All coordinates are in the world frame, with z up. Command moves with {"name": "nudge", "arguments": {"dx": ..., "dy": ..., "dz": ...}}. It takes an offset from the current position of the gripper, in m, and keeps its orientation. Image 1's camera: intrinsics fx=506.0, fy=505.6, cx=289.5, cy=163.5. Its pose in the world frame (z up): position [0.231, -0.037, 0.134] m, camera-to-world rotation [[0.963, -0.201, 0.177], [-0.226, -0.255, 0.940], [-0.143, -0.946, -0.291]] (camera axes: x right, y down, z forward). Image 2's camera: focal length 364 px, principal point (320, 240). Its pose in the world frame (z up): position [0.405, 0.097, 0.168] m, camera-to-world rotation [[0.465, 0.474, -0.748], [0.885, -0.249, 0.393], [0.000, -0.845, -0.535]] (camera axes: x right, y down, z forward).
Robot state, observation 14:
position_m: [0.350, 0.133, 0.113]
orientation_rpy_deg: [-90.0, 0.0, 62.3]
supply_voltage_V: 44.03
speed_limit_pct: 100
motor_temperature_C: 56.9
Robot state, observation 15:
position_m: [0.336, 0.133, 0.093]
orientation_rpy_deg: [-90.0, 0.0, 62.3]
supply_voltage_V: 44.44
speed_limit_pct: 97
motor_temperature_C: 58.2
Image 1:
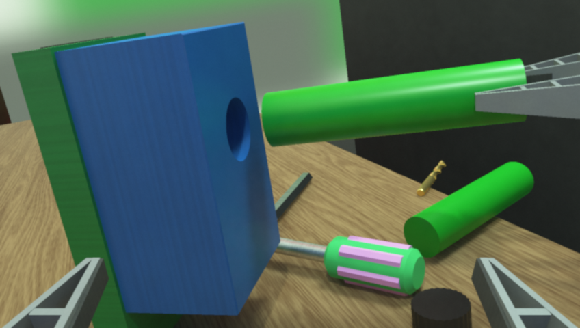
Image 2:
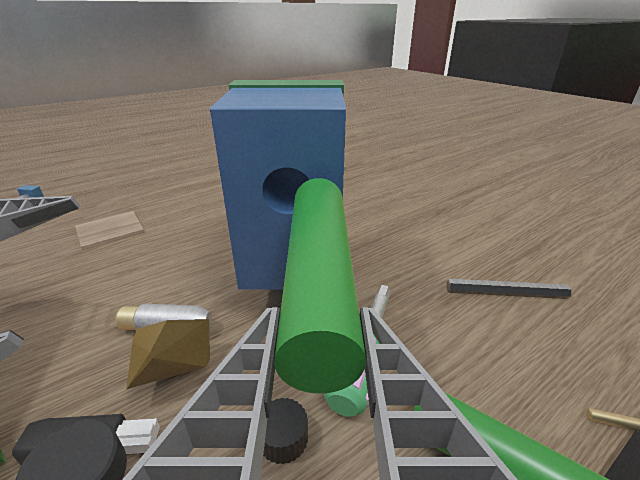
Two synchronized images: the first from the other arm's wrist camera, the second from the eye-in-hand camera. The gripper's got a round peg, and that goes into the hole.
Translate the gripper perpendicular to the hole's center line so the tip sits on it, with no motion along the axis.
{"name": "nudge", "arguments": {"dx": -0.007, "dy": -0.014, "dz": 0.001}}
